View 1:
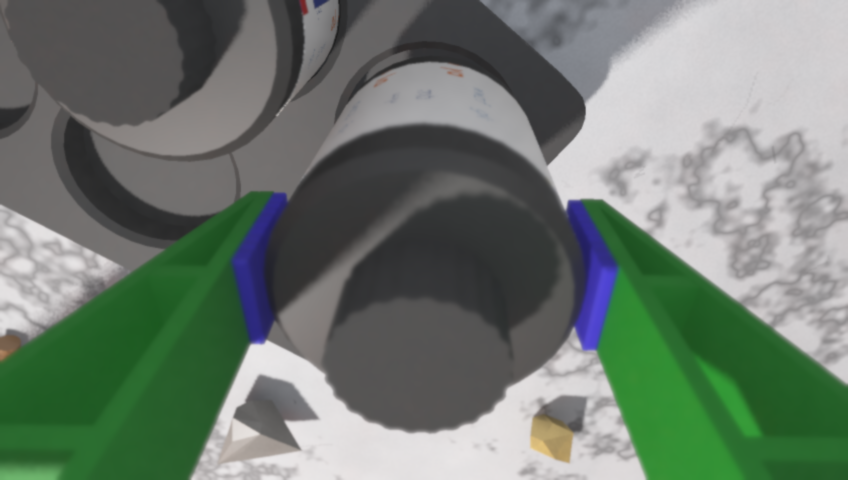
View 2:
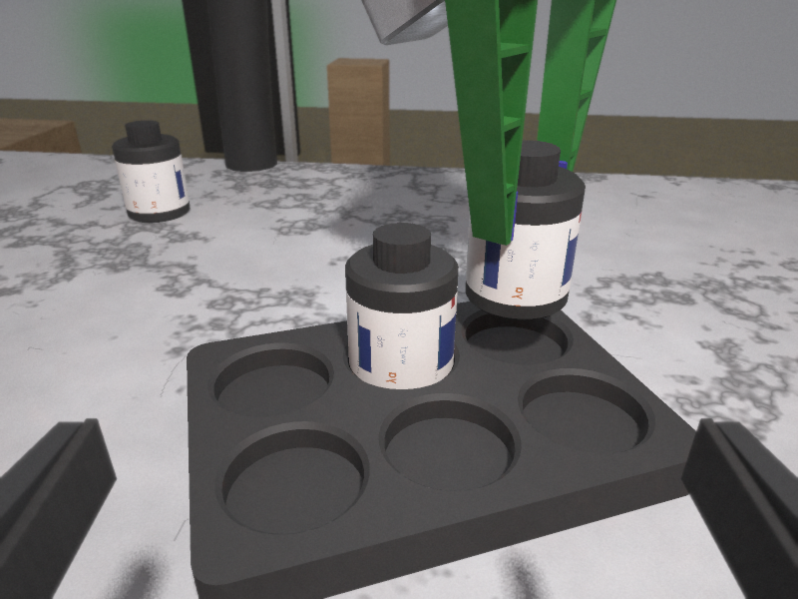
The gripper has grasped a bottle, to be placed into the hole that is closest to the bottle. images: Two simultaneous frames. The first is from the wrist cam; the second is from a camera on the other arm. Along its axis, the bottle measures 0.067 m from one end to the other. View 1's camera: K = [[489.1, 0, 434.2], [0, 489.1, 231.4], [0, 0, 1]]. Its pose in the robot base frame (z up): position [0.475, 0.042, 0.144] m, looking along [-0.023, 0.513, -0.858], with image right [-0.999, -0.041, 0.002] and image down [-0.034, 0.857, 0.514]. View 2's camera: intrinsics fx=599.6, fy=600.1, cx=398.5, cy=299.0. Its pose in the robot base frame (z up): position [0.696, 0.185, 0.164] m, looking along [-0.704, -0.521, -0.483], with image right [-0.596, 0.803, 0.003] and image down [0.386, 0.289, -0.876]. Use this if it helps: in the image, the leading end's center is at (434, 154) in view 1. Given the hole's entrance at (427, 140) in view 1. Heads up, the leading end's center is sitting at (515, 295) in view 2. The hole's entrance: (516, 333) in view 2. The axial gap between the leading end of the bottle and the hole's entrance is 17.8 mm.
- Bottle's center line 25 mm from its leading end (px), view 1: (430, 204)
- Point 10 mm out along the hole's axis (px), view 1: (427, 154)
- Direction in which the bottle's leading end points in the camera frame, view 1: [0.03, -0.52, 0.85]
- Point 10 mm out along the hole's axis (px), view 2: (518, 314)
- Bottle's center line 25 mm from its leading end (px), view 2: (520, 245)
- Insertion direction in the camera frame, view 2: [0.00, 0.88, 0.48]
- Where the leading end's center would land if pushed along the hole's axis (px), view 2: (511, 329)
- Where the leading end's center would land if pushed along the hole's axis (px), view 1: (434, 129)

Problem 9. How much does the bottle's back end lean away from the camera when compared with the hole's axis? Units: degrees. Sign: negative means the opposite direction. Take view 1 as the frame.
1

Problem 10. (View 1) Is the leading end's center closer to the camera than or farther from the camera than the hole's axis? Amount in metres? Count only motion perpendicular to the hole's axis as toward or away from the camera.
0.0032 m closer

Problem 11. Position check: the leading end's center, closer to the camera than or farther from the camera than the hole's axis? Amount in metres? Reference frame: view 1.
0.0032 m closer

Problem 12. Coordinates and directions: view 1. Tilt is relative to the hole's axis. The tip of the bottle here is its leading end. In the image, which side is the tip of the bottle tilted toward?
Right

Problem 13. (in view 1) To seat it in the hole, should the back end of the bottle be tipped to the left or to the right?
right
